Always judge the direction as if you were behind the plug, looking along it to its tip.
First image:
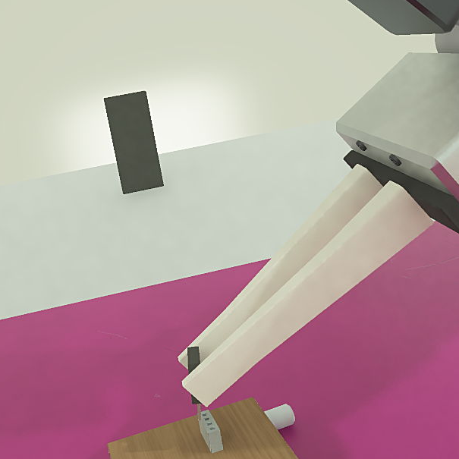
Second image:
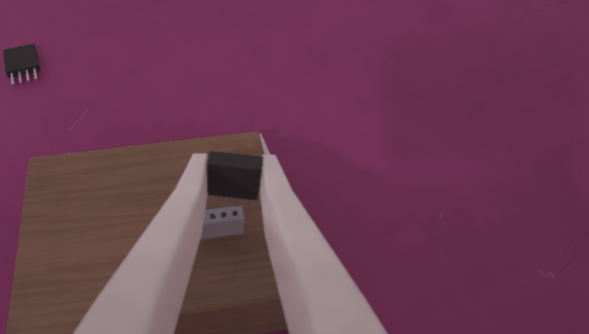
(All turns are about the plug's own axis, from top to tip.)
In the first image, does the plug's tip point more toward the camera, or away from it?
Away

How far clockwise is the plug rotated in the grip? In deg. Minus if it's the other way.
4.7
